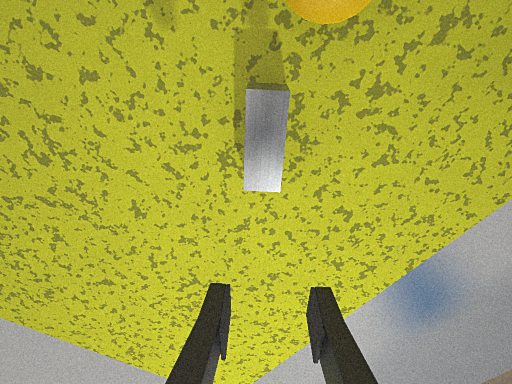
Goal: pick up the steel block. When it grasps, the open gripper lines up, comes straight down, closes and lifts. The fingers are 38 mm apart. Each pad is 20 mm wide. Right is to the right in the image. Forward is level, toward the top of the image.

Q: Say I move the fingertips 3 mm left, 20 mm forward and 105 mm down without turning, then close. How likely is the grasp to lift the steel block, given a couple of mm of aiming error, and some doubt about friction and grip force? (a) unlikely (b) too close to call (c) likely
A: c

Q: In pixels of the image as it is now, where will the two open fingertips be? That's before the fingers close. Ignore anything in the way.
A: (240, 170) and (287, 172)

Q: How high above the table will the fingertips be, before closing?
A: 11 mm
